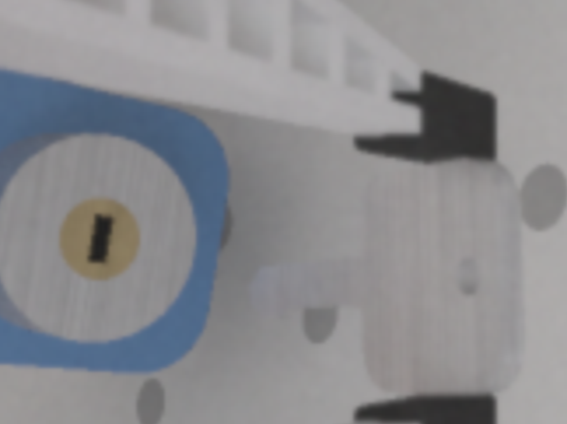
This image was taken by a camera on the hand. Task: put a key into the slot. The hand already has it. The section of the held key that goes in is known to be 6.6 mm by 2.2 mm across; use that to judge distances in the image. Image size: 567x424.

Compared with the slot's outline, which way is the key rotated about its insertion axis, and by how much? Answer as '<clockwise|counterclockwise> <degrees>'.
counterclockwise 7
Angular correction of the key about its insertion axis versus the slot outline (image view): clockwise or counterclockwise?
clockwise
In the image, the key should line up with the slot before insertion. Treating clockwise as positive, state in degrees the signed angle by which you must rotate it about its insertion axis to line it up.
+7°
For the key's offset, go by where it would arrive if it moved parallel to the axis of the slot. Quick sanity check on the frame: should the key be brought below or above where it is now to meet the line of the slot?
Above
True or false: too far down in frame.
True
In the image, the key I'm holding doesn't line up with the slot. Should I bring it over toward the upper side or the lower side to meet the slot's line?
upper
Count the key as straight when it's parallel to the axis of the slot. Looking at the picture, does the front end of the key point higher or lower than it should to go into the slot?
lower
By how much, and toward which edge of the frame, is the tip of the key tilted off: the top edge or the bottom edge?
7° toward the bottom edge
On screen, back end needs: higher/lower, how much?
Lower, 7°
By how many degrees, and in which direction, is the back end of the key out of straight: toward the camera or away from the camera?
5°, toward the camera
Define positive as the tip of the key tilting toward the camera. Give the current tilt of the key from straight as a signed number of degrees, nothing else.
-5
